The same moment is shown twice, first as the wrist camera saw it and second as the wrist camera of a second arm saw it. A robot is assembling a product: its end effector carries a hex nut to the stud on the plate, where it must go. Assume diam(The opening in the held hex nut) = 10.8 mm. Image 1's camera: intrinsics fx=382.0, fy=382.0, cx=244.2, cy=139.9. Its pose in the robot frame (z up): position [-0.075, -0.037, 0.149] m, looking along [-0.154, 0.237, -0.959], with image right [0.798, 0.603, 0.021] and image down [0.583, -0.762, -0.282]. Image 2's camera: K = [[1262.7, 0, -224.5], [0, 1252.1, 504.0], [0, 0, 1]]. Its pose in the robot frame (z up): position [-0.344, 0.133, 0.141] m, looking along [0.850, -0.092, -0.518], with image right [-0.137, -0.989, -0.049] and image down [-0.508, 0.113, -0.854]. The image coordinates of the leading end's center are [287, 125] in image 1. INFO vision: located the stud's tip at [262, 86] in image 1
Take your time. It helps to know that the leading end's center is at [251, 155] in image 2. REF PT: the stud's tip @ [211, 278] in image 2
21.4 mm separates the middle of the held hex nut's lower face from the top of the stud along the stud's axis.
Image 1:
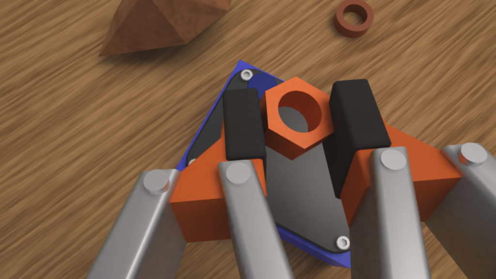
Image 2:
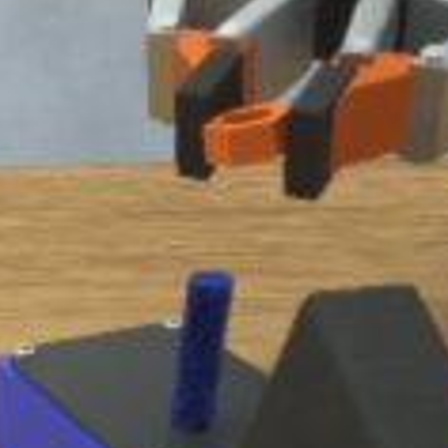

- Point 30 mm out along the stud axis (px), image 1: [270, 34]
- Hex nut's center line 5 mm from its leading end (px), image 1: [294, 117]
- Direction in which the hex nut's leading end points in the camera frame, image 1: [-0.23, 0.37, 0.90]
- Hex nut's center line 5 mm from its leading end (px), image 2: [249, 132]
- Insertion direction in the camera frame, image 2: [0.05, 0.85, 0.52]
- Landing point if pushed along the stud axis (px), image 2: [237, 247]
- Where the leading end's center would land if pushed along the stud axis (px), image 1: [278, 148]
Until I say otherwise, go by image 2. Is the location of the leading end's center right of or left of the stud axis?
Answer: Right
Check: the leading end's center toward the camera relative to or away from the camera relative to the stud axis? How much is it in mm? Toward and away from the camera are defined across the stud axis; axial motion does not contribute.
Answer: Away, 20.5 mm
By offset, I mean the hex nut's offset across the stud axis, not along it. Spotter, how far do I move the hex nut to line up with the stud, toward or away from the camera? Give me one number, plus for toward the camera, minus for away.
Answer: +20.5 mm
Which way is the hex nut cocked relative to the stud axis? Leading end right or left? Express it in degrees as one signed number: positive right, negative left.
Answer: 13
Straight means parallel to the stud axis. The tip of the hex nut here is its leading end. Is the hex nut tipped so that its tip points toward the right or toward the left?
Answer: Its tip points toward the right.
